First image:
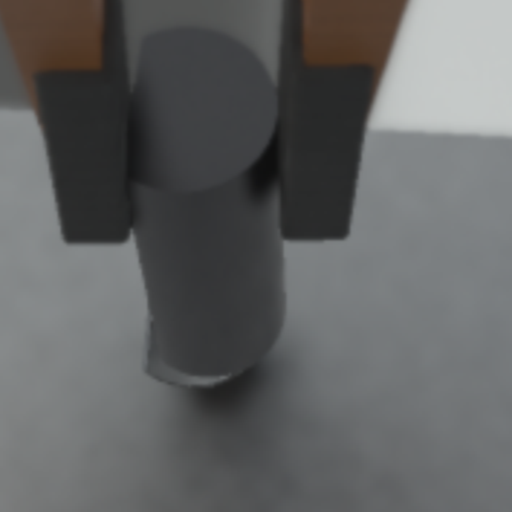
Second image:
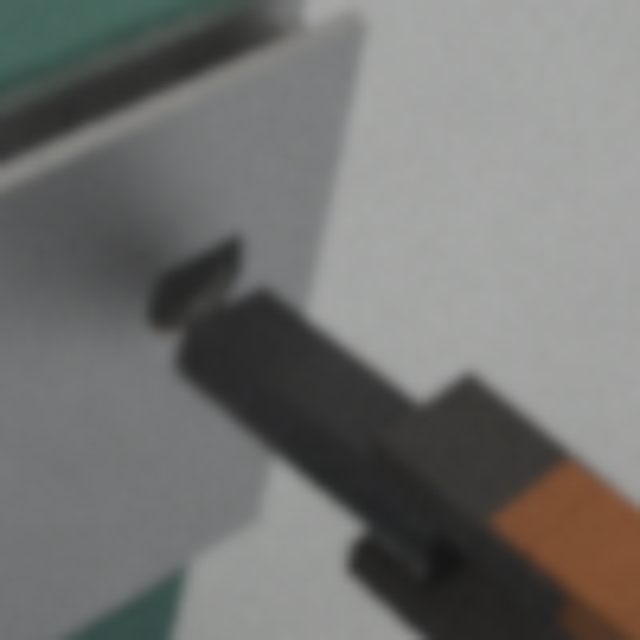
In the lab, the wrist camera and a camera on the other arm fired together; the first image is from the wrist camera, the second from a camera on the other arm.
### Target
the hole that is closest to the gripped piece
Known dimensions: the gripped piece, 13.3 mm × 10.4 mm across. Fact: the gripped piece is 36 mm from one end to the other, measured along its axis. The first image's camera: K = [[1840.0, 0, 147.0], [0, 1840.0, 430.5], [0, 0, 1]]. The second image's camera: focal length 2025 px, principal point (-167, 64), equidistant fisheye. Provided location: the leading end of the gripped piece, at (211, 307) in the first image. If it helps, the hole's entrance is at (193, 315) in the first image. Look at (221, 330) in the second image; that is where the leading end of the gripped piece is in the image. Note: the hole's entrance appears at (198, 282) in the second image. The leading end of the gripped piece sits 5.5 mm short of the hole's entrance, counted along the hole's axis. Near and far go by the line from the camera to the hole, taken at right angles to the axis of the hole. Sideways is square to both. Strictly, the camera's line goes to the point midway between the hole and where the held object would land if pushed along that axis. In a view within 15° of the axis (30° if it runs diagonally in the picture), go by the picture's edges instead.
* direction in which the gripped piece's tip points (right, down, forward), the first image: [0.09, 0.33, 0.94]

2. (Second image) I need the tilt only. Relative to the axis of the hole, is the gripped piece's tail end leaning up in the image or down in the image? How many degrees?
1° up
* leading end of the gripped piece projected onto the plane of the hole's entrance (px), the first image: (212, 331)
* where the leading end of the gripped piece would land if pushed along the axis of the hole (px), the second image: (185, 301)
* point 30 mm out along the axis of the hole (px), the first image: (180, 162)

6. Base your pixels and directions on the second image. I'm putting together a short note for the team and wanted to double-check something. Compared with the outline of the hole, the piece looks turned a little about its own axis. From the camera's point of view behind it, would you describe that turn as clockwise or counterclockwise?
Clockwise

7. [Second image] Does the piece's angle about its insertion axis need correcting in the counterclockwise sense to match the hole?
Yes.

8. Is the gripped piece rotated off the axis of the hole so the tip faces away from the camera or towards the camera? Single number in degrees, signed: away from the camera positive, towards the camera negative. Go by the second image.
1

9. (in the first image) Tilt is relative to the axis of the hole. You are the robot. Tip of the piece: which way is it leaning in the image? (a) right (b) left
a

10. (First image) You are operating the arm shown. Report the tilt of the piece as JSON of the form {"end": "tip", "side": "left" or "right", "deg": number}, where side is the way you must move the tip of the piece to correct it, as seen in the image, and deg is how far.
{"end": "tip", "side": "left", "deg": 2}

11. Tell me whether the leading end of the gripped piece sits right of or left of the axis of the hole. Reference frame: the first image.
right

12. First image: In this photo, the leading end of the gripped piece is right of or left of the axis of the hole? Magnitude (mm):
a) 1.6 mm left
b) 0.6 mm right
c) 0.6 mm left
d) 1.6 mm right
d
